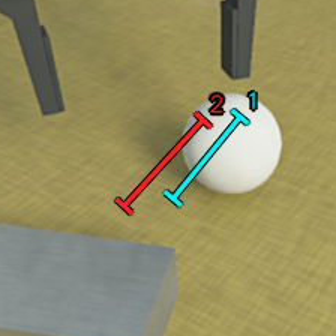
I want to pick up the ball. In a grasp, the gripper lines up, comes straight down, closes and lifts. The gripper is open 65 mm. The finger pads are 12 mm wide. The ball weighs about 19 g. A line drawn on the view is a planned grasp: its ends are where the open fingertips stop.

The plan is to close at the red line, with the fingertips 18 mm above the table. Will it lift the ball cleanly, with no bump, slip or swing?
No
